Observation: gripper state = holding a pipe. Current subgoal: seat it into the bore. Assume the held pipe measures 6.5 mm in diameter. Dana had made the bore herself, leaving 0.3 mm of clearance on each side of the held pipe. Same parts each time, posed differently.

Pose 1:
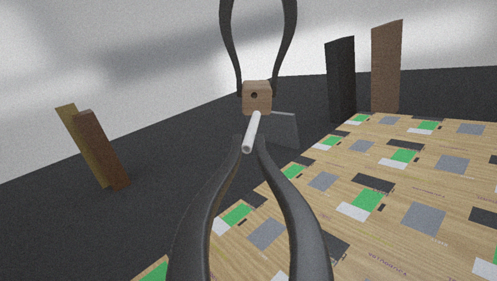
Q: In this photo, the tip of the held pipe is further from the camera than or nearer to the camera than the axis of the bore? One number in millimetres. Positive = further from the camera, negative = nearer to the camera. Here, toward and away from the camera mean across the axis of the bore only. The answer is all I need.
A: -2

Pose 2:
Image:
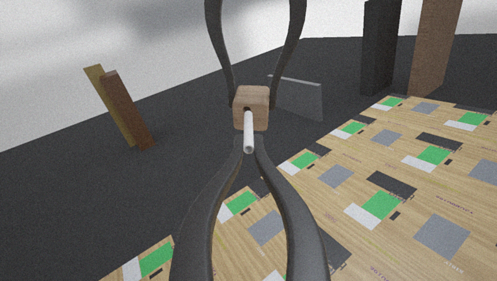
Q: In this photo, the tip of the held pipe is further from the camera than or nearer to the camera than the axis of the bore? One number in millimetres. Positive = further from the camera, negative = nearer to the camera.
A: -4

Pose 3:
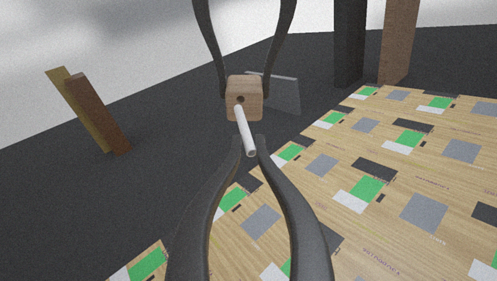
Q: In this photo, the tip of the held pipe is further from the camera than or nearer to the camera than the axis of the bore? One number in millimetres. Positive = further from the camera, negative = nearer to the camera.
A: 1

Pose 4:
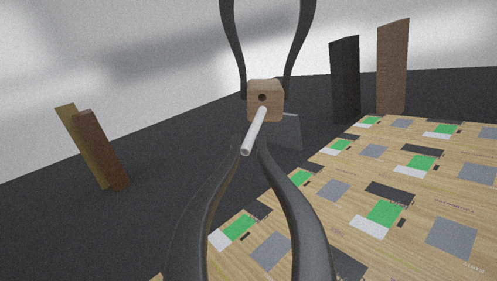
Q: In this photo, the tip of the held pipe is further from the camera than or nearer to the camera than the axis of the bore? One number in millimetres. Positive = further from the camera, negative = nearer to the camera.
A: 5

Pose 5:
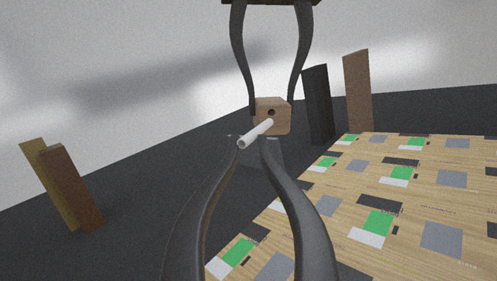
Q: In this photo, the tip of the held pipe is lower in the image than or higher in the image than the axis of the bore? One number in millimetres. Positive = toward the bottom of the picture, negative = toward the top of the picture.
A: 1

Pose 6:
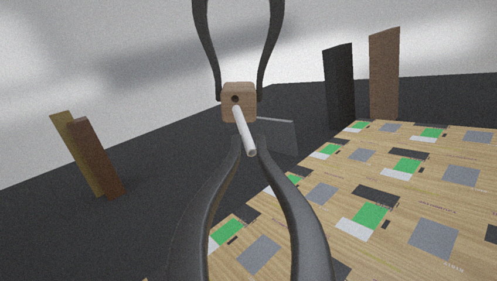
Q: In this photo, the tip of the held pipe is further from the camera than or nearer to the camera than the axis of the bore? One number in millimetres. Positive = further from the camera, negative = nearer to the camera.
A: 1

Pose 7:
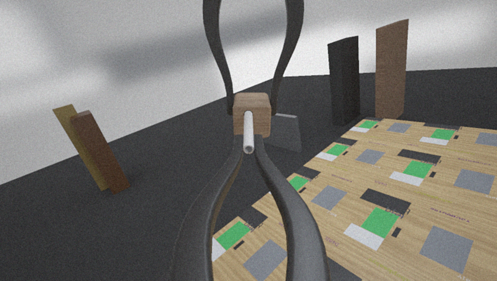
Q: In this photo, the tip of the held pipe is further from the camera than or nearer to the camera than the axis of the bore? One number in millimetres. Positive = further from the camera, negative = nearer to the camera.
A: 0

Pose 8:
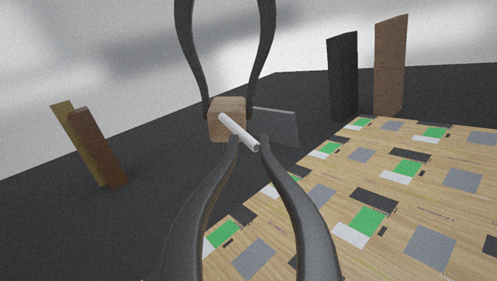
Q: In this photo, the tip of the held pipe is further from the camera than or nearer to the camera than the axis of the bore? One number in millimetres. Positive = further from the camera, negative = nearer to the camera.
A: -4
